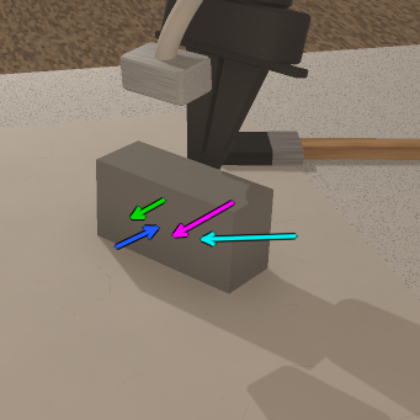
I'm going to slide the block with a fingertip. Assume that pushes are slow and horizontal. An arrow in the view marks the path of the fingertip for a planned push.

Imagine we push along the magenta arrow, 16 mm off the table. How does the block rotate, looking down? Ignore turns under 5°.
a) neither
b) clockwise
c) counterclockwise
a
